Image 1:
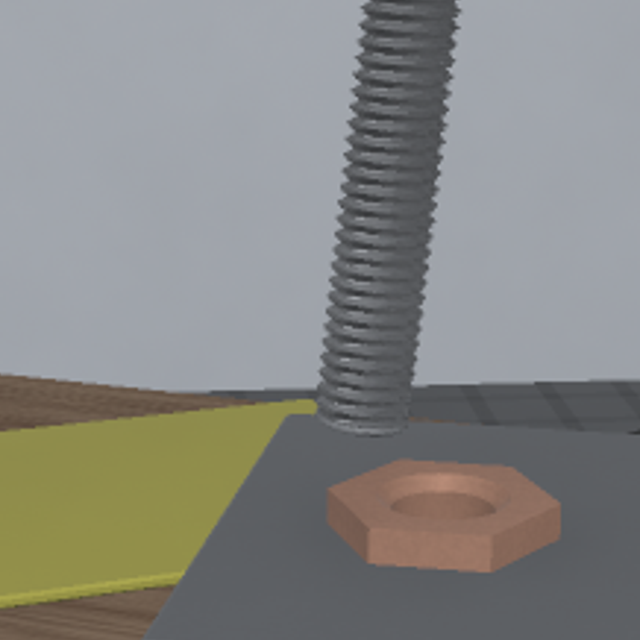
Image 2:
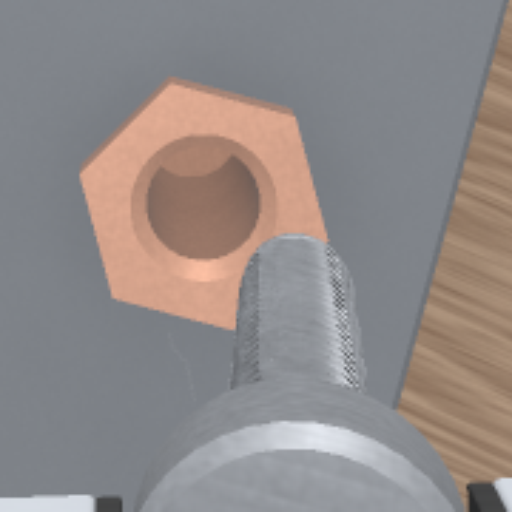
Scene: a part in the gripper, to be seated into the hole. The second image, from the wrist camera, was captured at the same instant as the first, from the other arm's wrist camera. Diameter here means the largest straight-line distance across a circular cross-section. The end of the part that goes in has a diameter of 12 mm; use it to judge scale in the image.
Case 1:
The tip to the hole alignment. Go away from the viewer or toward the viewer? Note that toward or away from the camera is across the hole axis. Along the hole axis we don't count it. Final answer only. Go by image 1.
toward
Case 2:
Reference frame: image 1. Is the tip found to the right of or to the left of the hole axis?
left
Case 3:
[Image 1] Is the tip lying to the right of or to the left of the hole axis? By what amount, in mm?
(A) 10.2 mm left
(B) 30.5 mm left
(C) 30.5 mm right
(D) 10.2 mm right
A
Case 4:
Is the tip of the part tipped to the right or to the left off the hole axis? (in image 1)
left
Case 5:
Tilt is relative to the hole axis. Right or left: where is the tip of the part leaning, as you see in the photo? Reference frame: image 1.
left
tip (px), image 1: (361, 421)
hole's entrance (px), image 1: (443, 495)
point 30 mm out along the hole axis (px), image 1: (449, 254)
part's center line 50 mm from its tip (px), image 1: (410, 13)
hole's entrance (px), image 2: (204, 207)
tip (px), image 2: (296, 287)
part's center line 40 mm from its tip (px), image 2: (298, 445)
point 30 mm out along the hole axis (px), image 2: (218, 296)
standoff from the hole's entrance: 7.5 mm
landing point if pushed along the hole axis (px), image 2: (289, 265)
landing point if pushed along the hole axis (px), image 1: (360, 479)
